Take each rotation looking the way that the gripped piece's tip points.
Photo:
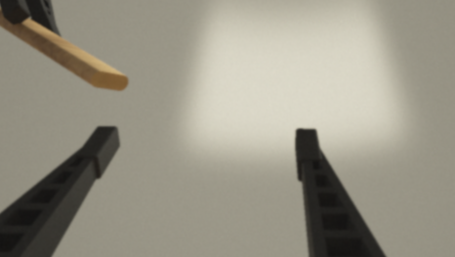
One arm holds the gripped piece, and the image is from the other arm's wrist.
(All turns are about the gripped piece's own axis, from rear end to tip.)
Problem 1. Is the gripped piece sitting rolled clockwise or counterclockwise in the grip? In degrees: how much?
clockwise, 26°

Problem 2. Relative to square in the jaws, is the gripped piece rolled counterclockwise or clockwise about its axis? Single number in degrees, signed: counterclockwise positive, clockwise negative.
-26

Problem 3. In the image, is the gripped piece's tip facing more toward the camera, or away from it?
toward
